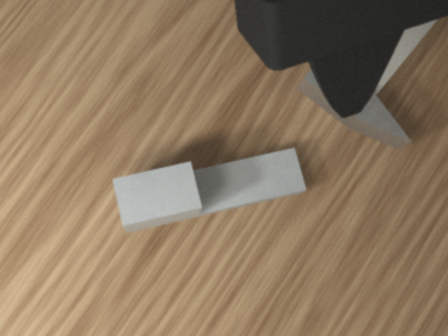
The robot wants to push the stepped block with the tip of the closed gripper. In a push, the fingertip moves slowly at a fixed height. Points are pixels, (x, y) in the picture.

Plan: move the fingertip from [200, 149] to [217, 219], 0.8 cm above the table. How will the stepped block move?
It slides, and turns clockwise by about 40° (seen from above).
